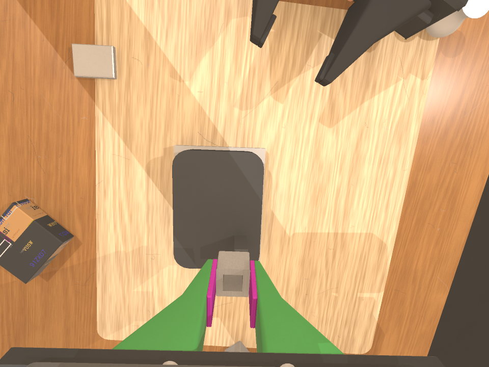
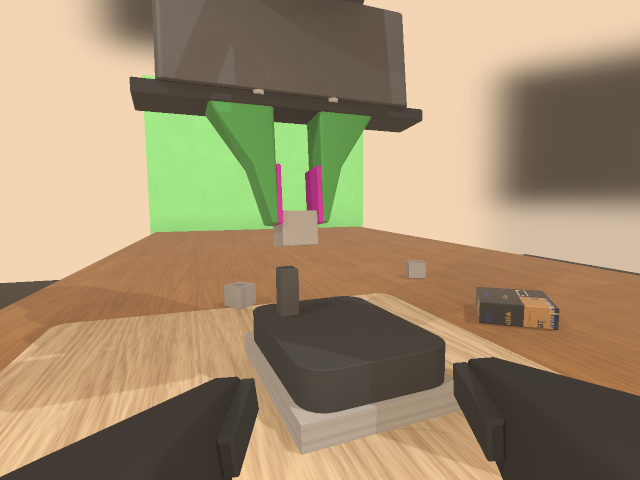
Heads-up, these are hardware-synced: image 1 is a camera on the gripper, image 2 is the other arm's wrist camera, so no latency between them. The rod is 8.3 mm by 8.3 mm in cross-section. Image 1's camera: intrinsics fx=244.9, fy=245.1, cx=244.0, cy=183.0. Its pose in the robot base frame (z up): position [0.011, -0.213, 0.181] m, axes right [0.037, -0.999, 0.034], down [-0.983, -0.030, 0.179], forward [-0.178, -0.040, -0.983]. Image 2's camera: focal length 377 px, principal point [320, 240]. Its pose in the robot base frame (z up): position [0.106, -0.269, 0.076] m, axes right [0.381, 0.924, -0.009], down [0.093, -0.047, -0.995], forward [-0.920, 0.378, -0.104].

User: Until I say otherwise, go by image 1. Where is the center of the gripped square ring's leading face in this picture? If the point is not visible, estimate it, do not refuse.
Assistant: [233, 264]
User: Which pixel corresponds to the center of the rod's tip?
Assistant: [240, 256]
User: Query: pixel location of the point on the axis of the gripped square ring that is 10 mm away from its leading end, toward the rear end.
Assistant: [233, 276]
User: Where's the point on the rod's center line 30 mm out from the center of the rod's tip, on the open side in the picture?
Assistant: [242, 286]
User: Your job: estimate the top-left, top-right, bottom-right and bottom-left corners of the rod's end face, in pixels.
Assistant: [235, 250], [247, 251], [246, 261], [234, 261]
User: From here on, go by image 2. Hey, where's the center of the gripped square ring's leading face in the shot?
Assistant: [295, 245]
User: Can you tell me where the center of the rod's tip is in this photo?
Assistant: [287, 267]
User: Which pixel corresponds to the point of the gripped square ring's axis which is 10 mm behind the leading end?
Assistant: [294, 223]
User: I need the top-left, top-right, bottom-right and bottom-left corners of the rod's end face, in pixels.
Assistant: [277, 266], [291, 265], [296, 268], [281, 269]
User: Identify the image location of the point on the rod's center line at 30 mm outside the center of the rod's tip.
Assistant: [285, 201]
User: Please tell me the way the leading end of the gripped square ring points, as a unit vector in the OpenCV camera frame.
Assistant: [0.05, 1.00, -0.02]
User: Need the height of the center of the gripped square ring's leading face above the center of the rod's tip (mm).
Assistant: 9.8
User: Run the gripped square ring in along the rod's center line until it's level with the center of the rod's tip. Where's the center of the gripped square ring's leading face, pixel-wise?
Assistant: [296, 266]
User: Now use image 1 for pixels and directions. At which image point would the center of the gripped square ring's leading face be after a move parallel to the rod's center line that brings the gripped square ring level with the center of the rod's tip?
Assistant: [233, 255]
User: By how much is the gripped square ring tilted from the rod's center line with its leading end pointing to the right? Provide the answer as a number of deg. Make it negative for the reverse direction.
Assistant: 1
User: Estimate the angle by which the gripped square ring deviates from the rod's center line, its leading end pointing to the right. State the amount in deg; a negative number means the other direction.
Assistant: 1
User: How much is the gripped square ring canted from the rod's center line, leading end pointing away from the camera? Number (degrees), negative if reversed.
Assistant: -7
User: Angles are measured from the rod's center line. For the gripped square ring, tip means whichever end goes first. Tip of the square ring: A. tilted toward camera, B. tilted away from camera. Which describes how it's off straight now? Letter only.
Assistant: A
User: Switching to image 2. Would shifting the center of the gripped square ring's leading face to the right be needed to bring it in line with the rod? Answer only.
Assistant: no
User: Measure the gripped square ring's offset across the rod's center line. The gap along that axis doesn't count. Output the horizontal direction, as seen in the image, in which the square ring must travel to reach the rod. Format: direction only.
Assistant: left
